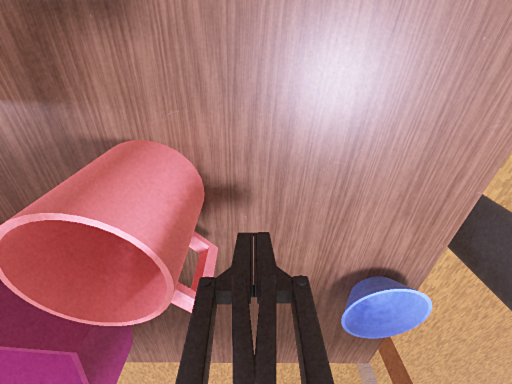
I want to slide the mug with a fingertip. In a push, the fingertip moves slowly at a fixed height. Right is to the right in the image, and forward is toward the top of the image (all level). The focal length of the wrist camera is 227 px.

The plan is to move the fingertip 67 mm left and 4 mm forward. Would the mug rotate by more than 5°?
Yes.
